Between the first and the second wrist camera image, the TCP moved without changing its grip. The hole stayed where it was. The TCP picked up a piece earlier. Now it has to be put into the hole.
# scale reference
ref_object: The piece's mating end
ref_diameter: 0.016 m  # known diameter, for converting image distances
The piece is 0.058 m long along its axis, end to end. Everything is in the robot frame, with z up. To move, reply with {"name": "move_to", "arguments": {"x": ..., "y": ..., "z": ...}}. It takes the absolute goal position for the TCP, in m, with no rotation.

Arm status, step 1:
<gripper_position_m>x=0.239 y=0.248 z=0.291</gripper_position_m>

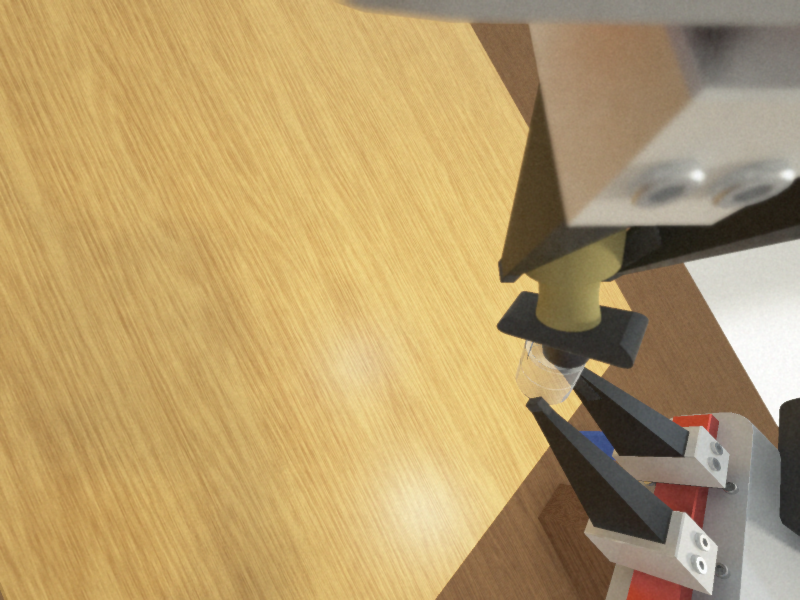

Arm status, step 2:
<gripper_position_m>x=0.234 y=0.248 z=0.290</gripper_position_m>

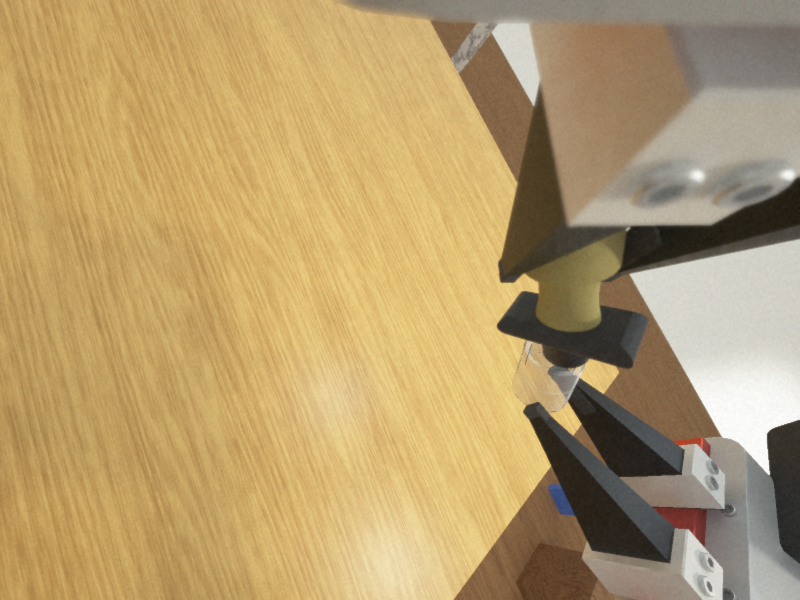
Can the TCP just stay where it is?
{"name": "move_to", "arguments": {"x": 0.234, "y": 0.248, "z": 0.290}}

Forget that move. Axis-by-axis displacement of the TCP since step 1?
x=-0.005 y=0.000 z=-0.001
